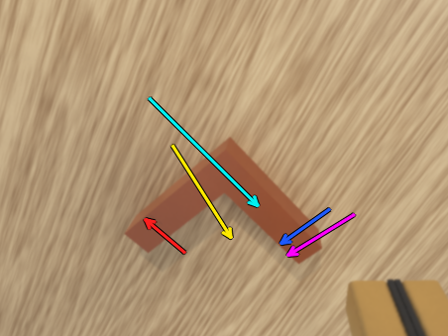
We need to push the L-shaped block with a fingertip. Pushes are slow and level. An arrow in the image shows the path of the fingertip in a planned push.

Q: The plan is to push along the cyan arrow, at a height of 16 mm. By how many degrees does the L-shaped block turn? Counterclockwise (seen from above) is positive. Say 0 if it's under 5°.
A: -40
